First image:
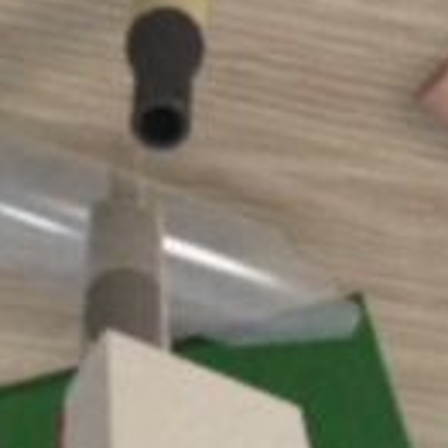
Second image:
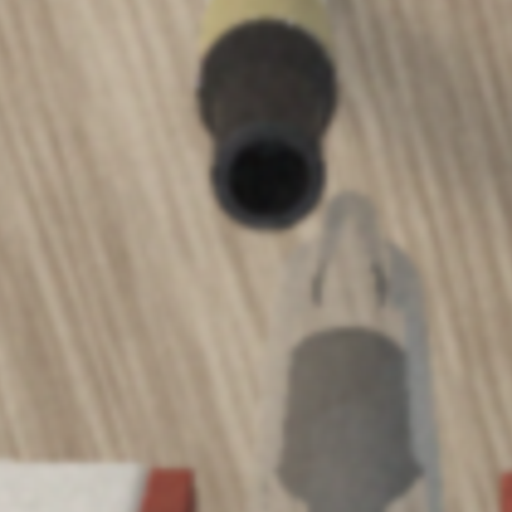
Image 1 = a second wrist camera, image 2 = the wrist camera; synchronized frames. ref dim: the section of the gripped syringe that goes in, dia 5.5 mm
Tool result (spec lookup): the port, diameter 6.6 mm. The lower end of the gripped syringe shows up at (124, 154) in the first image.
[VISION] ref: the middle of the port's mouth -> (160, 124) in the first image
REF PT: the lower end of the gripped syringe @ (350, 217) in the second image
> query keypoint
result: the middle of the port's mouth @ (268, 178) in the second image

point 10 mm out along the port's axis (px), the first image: (159, 157)
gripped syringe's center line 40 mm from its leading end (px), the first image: (124, 298)
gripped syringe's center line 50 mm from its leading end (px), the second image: (346, 464)
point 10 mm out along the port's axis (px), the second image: (269, 216)
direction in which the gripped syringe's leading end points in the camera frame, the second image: [0.00, -0.19, 0.98]
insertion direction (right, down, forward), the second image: [-0.05, -0.22, 0.97]
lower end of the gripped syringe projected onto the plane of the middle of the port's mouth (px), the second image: (349, 211)
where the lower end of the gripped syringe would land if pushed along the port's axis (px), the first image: (124, 150)
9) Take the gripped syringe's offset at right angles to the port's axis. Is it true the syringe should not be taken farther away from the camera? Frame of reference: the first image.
Yes
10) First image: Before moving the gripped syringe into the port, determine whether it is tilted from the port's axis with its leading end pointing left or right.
left
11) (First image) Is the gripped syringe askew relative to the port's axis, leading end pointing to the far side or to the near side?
far side
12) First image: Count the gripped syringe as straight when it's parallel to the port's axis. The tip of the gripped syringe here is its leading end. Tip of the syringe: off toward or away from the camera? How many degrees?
Away, 2°
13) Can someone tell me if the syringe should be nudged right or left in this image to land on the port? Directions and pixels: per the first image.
It should be nudged right.
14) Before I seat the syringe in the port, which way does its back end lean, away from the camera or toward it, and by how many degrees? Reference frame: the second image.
Toward the camera, by 2 degrees.
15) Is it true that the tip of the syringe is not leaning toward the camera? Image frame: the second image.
Yes
